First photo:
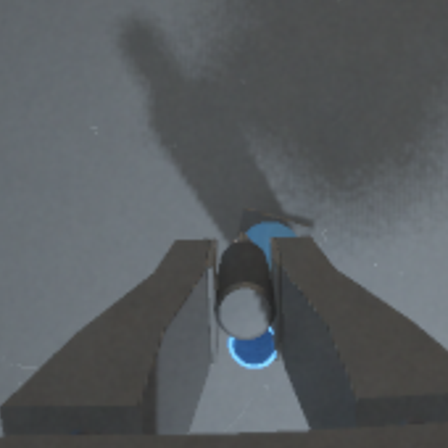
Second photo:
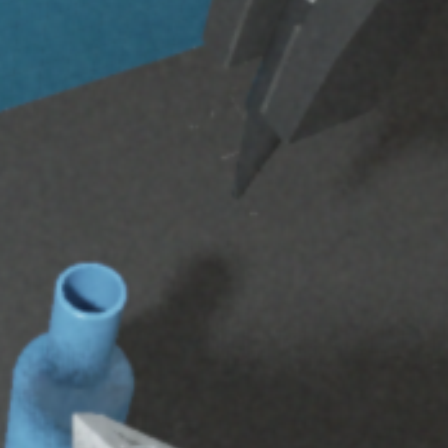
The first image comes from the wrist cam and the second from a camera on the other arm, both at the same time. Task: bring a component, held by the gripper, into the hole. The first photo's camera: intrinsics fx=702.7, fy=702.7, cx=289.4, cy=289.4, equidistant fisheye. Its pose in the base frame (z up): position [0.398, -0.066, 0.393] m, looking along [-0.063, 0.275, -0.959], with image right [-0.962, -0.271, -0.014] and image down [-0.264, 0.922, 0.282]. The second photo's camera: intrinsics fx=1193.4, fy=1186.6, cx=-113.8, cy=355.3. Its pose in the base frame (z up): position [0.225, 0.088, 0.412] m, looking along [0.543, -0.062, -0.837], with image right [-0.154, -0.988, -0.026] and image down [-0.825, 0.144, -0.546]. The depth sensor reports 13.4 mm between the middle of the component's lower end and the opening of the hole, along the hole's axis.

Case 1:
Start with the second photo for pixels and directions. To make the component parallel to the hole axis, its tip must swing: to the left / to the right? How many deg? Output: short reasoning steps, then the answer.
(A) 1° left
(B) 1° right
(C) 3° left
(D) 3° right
Tip at (236, 195)
20 mm back along its center line: (258, 143)
If it were straight, that would be at (255, 138)
The difference has a component of 4.3 px to the right
At about 4.51 px/mm, that's 4.3 / 4.51 = 1.0 mm
Its back end leans asin(1.0 / 20) = 3° that way, so its tip points to the left
Final answer: D
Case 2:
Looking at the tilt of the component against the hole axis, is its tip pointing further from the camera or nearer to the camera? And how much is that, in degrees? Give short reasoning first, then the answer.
If it were straight, the component would be seen about 43° from end-on
It's seen about 39° from end-on
Its back end leans 43 - 39 = 4° nearer to the camera, so its tip points further from the camera
Final answer: 4° further
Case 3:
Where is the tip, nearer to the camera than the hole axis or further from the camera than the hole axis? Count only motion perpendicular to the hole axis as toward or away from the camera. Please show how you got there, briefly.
The second photo: tip at (236, 195), hole at (91, 289)
The first photo: tip at (243, 236), hole at (253, 344)
Let g be the gap along the axis, d the offset away from the second photo's camera, and s the offset to the right in the second photo
s ≈ 27.5 mm
In the second photo it looks 28.9 mm out along the axis: 0.6 g + 0.8 d - 0.06 s = 28.9
In the first photo it looks -31.1 mm out along the axis: 0.36 g - 0.51 d - 0.78 s = -31.1
Solving: g = 13.2 mm, d = 28.3 mm
Final answer: further
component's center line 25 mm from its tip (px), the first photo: (243, 257)
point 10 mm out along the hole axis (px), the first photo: (251, 355)
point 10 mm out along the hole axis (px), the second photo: (96, 265)
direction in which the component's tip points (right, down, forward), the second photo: [0.00, 0.48, 0.88]
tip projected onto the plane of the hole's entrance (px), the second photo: (224, 230)
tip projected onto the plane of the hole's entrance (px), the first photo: (246, 227)
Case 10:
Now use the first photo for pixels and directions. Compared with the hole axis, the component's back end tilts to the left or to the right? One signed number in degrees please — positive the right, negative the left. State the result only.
5
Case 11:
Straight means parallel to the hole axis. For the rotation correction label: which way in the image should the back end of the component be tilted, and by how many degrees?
Left, 5°
